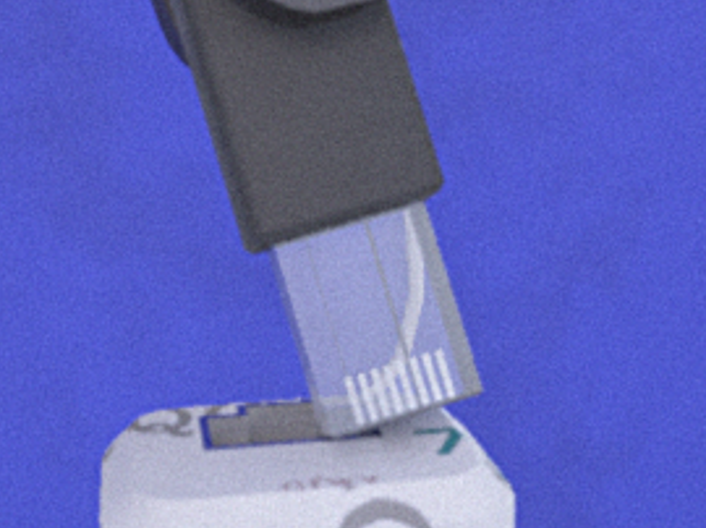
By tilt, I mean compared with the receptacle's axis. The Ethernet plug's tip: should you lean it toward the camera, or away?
away

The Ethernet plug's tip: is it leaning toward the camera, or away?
toward

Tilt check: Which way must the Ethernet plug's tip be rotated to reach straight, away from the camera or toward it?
The tip must be rotated 13° away from the camera.

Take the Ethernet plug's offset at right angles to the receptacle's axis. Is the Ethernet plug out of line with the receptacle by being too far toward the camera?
Yes

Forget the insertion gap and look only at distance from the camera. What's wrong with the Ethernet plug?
Too close to the camera.

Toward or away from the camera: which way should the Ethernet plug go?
Away from the camera

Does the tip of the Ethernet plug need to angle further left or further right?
Further left

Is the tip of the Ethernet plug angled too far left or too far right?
Too far right

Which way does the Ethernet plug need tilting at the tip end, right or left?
Left

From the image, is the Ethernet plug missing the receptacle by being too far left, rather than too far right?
No

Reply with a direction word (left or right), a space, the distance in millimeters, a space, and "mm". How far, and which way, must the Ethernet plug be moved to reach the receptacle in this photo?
left 9 mm

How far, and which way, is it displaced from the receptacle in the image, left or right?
9 mm right
